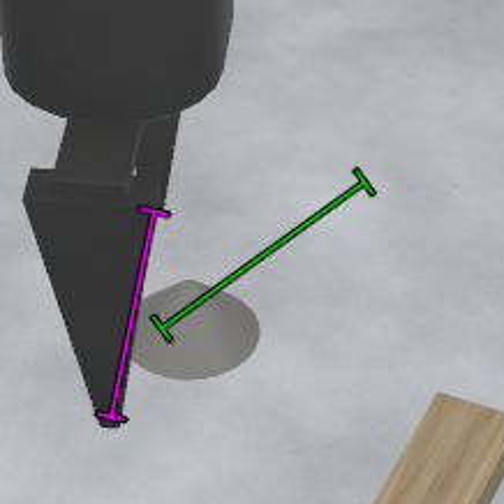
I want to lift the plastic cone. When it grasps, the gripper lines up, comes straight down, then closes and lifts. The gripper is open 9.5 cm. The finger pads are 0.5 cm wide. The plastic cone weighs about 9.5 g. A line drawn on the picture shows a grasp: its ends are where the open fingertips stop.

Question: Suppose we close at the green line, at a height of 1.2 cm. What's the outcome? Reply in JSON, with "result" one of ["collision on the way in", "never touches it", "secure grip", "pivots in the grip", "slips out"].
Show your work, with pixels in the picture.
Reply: Open fingertips: [161, 328] and [364, 182]
Way in: clear.
The fingers overlap it by 0.8 cm from their tips.
They meet a corner or a slope.
That's too steep for friction to hold.
Answer: {"result": "slips out"}
